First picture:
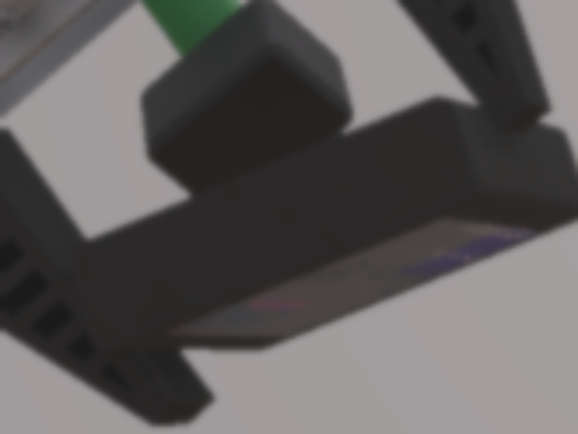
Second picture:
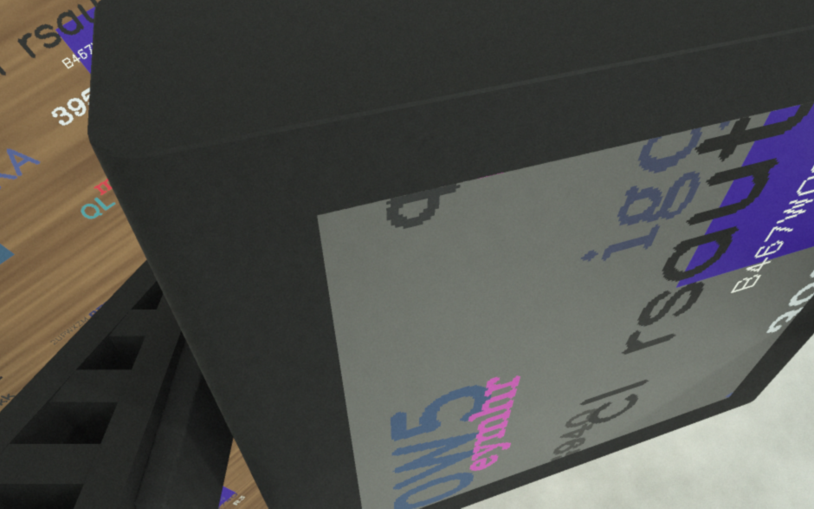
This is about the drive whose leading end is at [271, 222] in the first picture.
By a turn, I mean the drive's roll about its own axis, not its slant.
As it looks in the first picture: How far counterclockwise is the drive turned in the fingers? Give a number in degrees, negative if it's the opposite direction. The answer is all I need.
-19
